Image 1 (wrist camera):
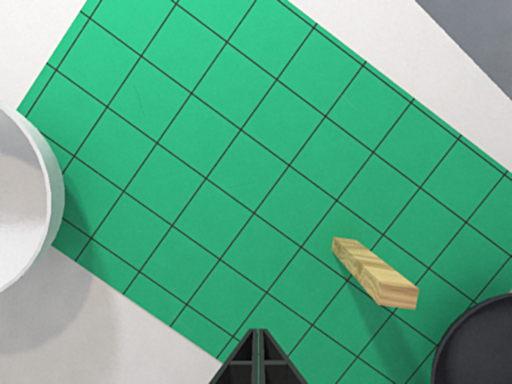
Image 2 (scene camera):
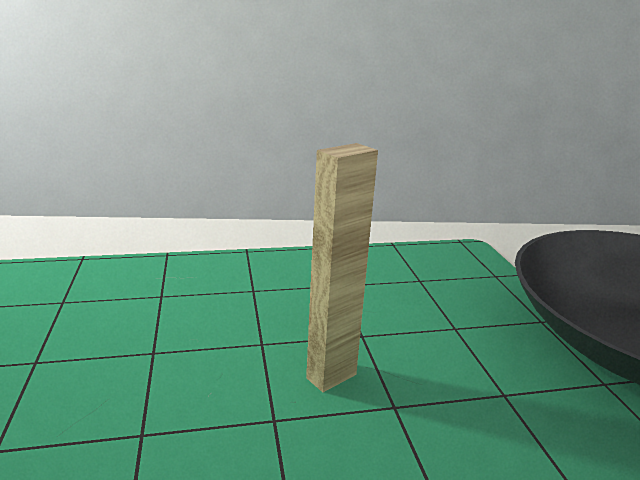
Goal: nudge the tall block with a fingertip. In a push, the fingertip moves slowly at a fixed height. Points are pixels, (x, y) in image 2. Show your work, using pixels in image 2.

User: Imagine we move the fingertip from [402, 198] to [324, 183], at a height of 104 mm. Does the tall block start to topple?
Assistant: Center of mass: [338, 275]
The push is 104 mm up, and the edge of the base is 8 mm past the center of mass.
Tipping takes table friction over about 0.1, and most tables have more.
Answer: Yes.
